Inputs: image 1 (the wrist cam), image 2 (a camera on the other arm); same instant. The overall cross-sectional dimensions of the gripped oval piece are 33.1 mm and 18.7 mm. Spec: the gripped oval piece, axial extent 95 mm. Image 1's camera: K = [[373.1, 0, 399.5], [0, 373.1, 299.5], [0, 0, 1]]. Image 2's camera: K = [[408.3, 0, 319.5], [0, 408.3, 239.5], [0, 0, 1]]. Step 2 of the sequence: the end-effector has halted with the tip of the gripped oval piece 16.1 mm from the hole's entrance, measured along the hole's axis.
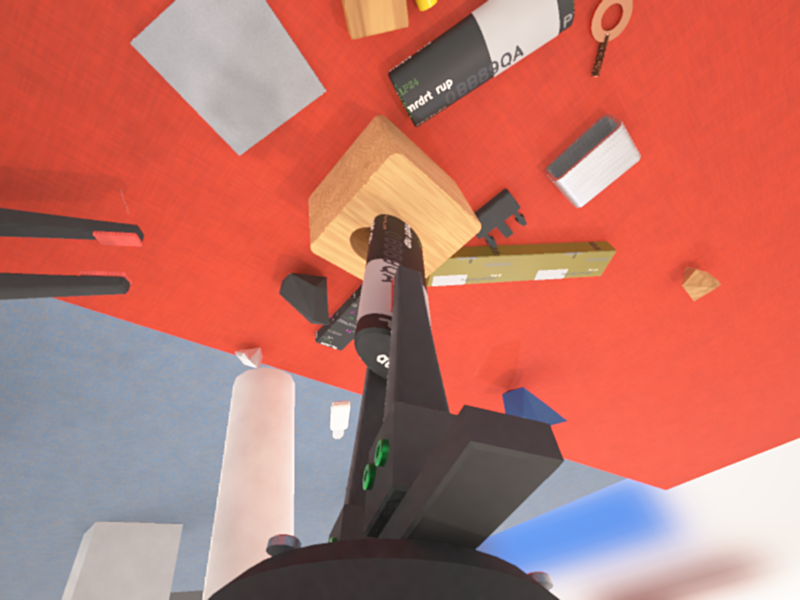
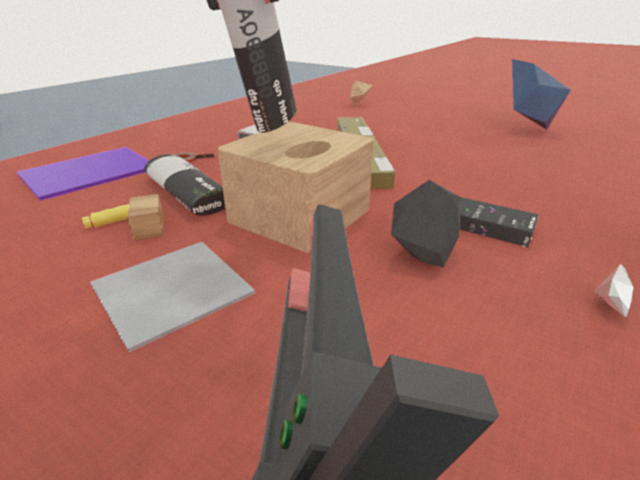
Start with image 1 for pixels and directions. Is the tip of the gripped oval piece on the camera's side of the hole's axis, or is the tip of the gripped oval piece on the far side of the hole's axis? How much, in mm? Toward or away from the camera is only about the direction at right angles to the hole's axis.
camera's side, 15.7 mm

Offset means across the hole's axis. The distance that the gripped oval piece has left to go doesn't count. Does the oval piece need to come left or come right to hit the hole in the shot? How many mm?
Left, 12.7 mm

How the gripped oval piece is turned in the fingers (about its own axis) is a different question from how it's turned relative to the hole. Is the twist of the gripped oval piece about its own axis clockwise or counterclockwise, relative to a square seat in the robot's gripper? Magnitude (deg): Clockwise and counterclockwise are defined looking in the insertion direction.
clockwise, 27°

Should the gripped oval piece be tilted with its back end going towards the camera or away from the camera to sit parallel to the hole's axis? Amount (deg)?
away, 13°

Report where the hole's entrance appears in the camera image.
[377, 247]

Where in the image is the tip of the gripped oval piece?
[397, 237]

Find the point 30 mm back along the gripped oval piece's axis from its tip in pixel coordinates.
[397, 264]

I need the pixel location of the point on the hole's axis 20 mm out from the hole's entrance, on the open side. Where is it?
[382, 269]

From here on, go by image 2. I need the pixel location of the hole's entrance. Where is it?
[308, 149]

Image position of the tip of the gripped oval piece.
[277, 120]

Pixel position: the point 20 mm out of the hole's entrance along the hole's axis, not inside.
[308, 116]

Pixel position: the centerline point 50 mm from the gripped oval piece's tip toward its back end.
[255, 35]

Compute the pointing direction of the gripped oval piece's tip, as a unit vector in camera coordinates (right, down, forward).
[0.16, 0.71, 0.69]

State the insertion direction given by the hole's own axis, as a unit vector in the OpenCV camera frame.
[0.00, 0.85, 0.52]

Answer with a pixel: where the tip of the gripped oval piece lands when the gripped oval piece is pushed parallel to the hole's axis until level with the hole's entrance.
[278, 146]

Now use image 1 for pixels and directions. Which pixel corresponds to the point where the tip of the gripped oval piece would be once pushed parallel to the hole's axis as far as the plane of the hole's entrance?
[392, 220]
